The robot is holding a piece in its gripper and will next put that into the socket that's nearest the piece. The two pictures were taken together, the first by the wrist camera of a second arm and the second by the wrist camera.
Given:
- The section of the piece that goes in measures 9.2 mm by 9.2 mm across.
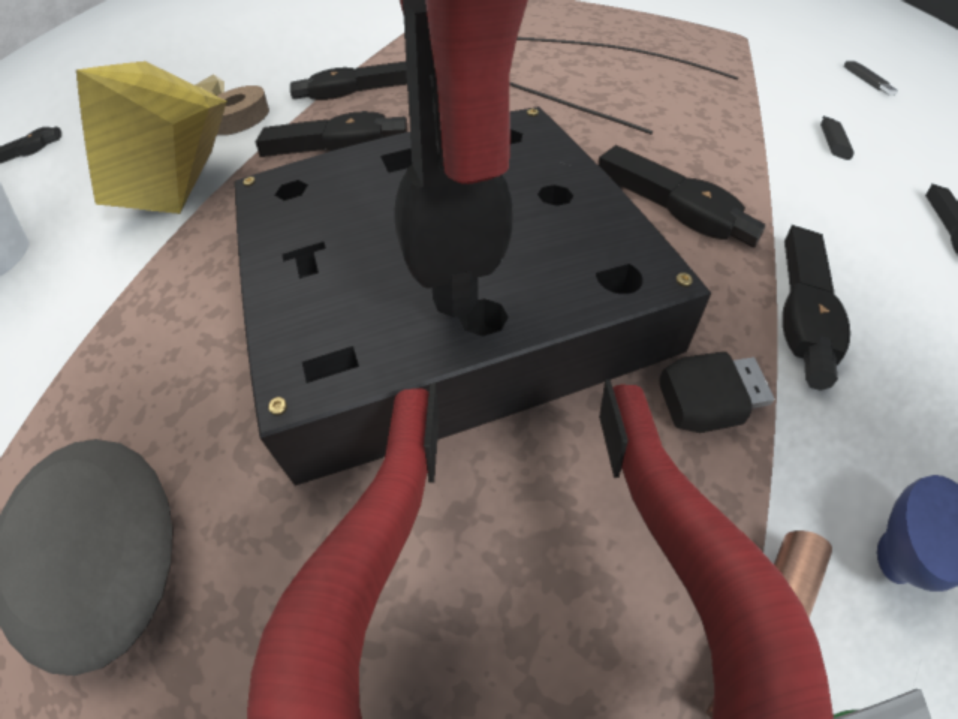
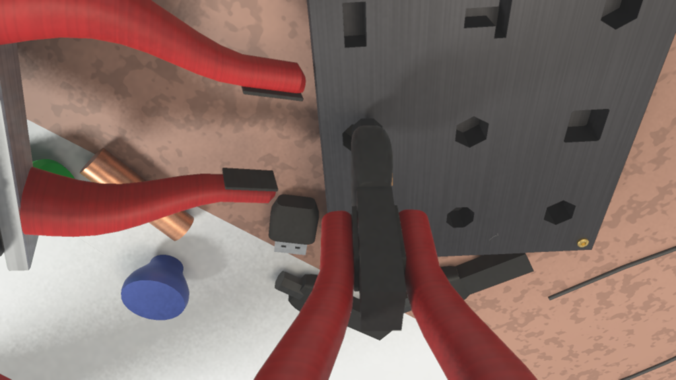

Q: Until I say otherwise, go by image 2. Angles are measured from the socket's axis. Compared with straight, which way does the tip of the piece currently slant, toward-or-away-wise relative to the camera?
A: Toward the camera
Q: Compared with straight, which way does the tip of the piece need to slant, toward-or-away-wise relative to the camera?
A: Away from the camera
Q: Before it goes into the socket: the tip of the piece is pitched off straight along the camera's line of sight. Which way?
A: Toward the lens
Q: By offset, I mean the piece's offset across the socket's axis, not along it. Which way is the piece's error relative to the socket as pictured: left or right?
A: Right
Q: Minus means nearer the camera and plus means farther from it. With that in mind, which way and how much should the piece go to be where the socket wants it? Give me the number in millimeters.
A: +6 mm
